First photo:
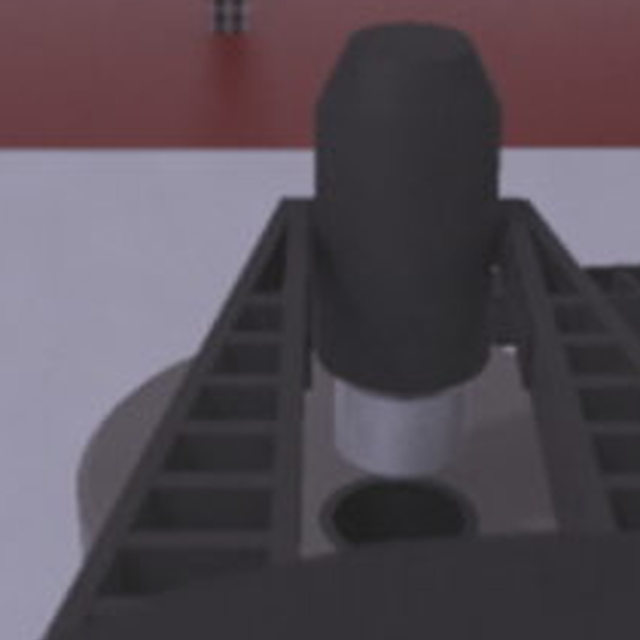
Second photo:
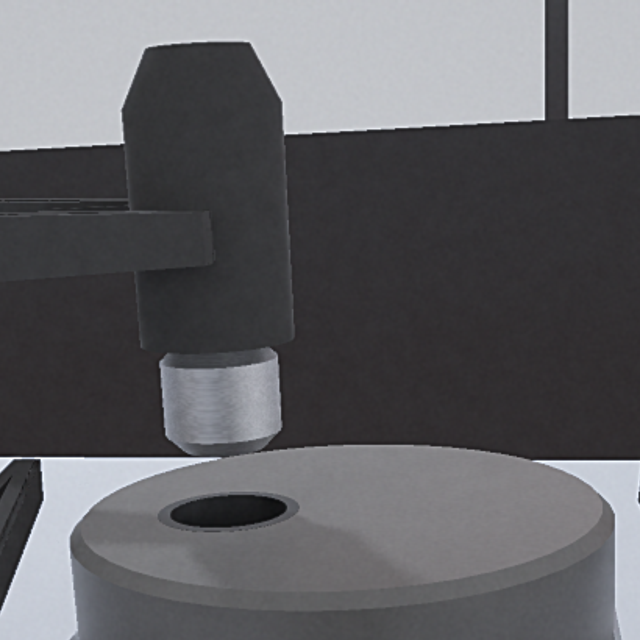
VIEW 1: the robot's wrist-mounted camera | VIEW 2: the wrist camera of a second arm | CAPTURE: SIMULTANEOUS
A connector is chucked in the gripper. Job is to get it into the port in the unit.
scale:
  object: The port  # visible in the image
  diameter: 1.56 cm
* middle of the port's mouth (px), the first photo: [398, 518]
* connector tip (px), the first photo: [399, 455]
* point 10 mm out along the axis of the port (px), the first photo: [400, 446]
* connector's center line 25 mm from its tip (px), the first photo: [404, 260]
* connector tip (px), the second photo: [224, 447]
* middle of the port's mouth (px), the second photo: [228, 510]
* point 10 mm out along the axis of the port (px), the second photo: [223, 437]
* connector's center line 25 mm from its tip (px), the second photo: [211, 254]
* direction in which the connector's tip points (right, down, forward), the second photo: [0.05, 0.97, 0.25]
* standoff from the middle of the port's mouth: 9 mm
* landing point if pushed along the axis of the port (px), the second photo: [229, 510]
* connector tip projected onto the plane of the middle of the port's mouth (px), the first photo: [398, 518]

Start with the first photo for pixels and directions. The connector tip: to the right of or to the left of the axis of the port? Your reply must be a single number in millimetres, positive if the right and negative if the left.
0

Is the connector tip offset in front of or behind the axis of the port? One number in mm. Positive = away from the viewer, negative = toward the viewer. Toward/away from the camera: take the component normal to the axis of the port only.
0

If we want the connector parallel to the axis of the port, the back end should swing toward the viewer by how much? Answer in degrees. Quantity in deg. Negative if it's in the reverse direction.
0
